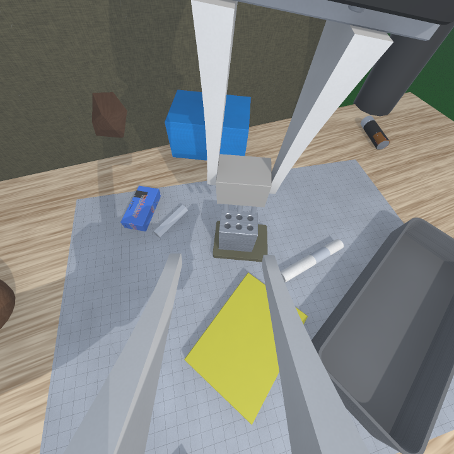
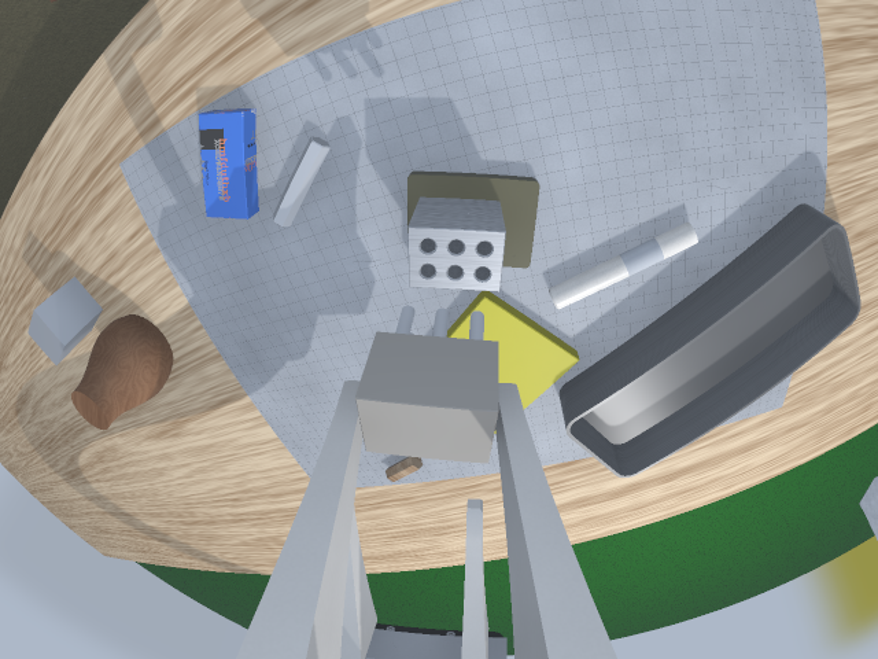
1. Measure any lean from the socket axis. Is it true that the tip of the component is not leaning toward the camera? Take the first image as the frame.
Yes

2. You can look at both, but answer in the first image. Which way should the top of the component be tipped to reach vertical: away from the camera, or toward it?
away

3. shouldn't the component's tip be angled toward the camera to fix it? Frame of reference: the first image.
yes

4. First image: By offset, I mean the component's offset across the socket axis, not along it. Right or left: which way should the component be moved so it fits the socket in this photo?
right

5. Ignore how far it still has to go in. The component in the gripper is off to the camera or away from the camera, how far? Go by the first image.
To the camera, 7.5 mm.

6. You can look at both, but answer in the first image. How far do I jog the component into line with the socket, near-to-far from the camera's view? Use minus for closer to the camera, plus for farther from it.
+7.5 mm

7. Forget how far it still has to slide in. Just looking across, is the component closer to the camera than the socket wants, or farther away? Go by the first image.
closer
